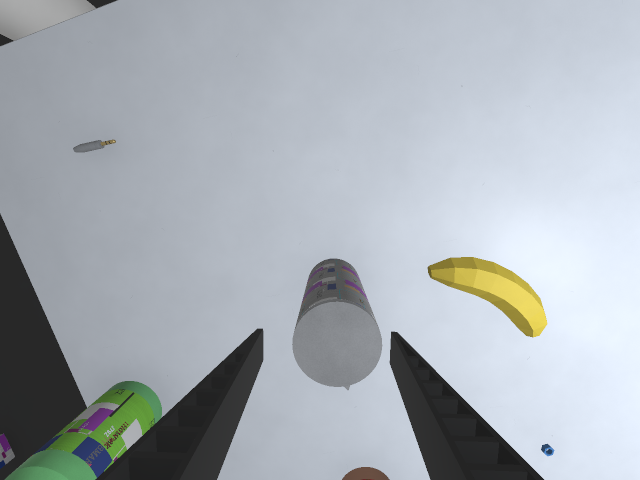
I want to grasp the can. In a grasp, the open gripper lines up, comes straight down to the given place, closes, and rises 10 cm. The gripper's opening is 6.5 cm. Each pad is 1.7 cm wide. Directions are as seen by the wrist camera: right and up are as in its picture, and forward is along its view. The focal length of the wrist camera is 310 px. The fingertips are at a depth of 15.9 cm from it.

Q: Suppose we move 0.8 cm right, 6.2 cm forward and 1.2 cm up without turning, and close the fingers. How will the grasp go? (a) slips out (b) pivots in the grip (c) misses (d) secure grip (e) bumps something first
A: d

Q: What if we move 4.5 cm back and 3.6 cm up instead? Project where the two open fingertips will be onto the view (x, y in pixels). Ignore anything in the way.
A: [241, 287] and [418, 291]

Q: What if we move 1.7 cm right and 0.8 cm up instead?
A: [296, 329] and [424, 332]
